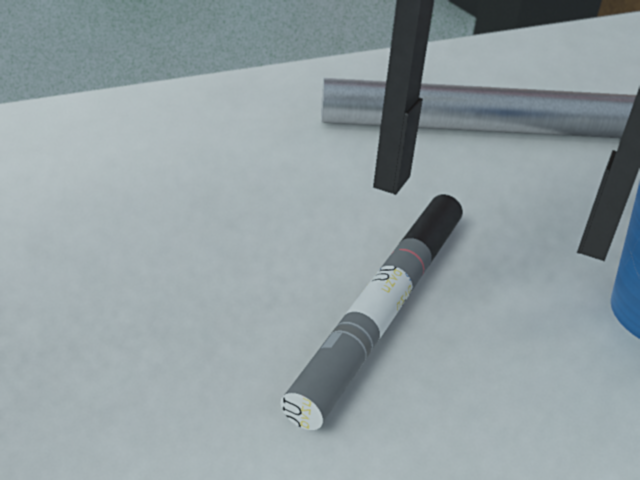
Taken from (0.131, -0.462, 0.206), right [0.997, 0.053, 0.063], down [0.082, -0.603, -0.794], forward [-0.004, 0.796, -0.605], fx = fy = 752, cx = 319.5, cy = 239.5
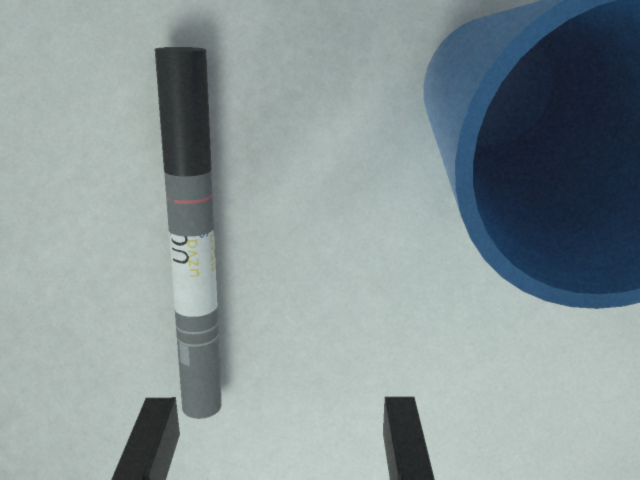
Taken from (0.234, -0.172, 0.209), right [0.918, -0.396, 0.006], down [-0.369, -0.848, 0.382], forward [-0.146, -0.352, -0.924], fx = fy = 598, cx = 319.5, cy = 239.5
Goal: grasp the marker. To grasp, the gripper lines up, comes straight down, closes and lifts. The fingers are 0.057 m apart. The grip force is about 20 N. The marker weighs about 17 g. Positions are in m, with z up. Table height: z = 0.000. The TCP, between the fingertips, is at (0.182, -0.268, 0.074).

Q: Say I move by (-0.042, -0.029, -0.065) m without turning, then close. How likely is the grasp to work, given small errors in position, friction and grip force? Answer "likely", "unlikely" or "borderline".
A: borderline

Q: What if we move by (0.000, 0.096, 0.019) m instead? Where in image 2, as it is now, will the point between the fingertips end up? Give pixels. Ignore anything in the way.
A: (66, 108)

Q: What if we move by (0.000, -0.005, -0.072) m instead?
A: (296, 305)

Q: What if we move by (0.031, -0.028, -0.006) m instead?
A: (418, 437)

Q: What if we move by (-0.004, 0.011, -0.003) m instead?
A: (249, 381)
